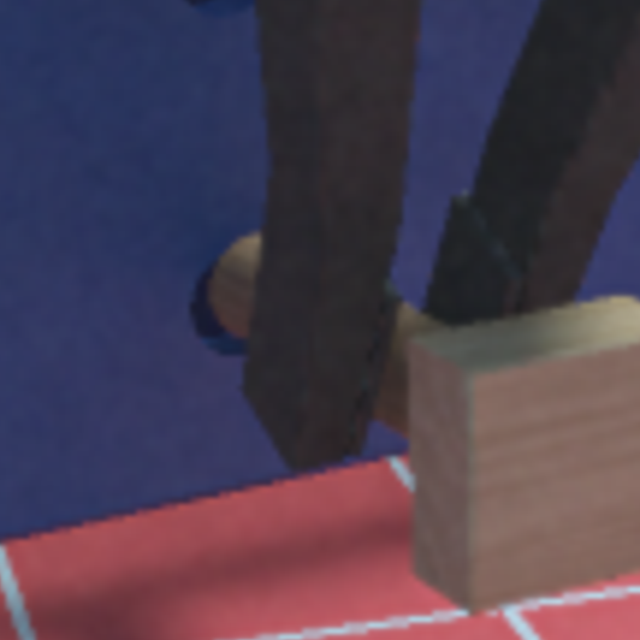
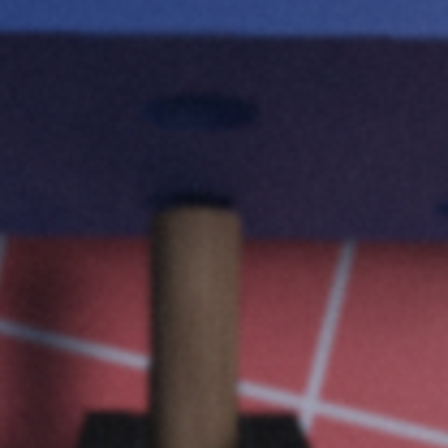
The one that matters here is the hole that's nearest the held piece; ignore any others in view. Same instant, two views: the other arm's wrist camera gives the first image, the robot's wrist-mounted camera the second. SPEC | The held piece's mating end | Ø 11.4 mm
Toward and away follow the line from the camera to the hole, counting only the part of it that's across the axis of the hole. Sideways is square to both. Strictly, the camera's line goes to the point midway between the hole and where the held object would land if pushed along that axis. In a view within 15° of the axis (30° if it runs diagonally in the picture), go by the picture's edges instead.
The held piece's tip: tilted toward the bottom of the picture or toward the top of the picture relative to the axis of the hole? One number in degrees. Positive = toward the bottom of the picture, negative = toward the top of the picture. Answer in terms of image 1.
0

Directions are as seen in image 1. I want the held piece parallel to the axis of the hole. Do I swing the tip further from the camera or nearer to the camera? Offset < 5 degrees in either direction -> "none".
none
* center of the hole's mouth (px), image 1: [241, 302]
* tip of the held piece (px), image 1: [258, 285]
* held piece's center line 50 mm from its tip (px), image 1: [492, 419]
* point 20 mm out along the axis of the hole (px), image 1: [324, 352]
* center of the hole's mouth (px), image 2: [187, 203]
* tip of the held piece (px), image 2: [195, 219]
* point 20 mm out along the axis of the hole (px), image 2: [185, 361]
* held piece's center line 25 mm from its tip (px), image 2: [192, 420]
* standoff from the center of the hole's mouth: 2.6 mm
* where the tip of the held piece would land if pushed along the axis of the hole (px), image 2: [195, 198]
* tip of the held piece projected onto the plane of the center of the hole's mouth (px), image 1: [247, 279]

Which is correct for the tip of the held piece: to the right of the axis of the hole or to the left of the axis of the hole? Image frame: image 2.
right
